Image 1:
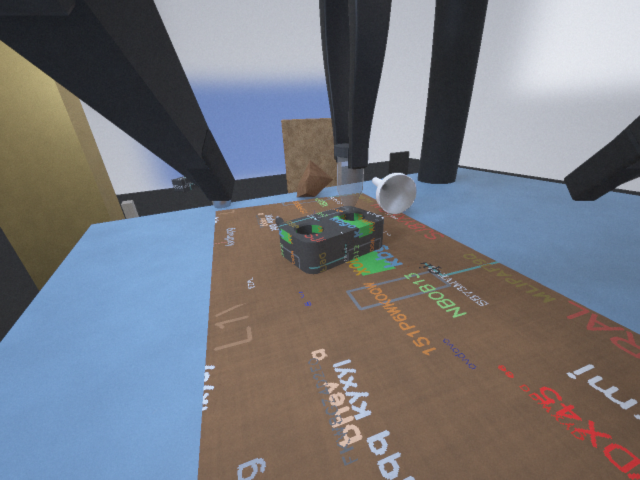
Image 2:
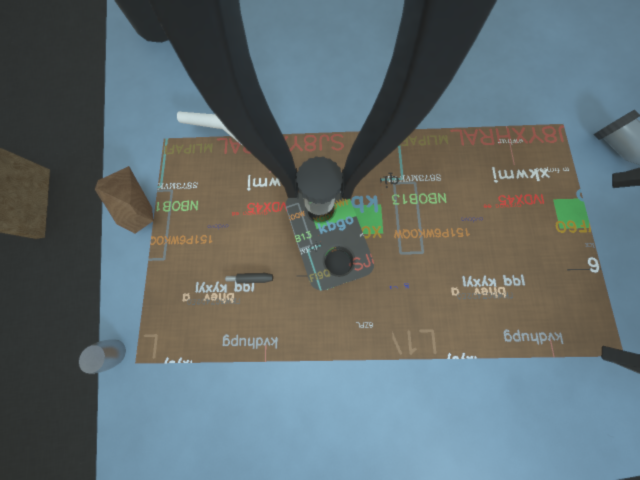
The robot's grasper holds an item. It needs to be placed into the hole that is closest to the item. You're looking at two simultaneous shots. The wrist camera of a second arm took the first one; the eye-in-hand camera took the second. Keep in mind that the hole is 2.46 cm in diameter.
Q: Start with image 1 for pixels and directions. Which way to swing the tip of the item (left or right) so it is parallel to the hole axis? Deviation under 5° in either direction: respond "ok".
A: ok

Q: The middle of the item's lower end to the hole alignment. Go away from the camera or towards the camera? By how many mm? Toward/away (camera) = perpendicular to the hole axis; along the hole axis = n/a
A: 0.0 mm
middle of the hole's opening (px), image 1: [352, 215]
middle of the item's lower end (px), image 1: [349, 211]
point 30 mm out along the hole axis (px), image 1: [352, 184]
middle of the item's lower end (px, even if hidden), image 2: [319, 209]
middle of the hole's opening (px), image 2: [320, 208]
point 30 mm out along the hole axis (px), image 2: [319, 195]
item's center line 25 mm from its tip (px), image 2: [319, 198]
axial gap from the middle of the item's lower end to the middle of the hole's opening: 4.4 mm
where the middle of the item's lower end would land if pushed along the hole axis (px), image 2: [319, 211]
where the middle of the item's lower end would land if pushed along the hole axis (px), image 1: [349, 215]
